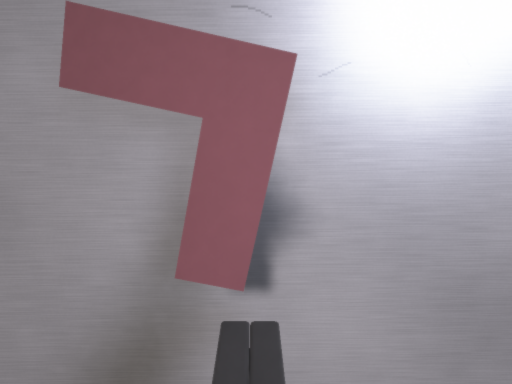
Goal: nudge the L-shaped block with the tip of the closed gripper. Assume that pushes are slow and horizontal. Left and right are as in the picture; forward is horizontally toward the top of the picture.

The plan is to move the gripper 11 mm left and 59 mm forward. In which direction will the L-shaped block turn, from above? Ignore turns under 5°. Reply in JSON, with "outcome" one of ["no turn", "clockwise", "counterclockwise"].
{"outcome": "no turn"}
